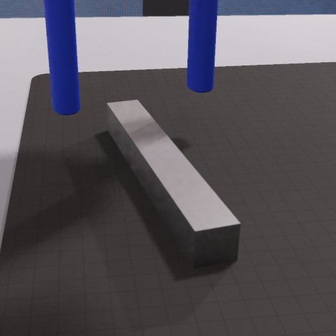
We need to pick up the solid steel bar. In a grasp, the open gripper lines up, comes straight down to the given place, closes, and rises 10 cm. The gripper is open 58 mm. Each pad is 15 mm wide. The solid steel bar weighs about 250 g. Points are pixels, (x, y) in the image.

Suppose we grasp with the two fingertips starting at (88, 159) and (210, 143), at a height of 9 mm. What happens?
It's held firmly, and lifts cleanly.
